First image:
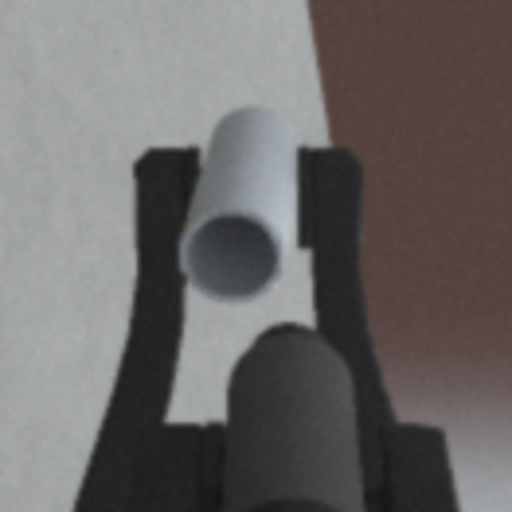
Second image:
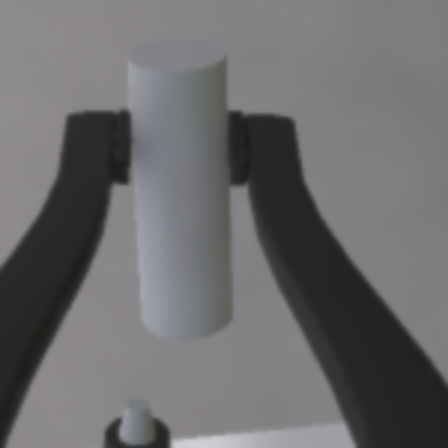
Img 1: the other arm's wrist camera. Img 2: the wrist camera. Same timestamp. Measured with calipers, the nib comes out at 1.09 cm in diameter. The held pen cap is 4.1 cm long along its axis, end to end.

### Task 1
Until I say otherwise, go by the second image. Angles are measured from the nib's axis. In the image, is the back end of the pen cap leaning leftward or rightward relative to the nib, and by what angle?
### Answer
Leftward, 4°
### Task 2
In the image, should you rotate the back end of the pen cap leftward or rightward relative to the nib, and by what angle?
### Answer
Rightward, 4°
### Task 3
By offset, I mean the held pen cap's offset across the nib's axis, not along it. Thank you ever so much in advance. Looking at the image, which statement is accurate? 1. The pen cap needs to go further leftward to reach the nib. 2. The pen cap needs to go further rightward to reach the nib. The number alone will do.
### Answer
1
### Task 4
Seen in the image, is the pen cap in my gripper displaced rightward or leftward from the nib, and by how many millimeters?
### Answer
Rightward, 7 mm
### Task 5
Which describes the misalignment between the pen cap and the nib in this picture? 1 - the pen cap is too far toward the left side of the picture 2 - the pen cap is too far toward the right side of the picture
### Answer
2
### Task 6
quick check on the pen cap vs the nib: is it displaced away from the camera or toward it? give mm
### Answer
away from the camera, 7 mm
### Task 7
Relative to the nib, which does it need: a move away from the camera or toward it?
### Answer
toward
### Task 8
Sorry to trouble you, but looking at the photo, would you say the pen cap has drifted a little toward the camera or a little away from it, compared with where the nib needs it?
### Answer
away
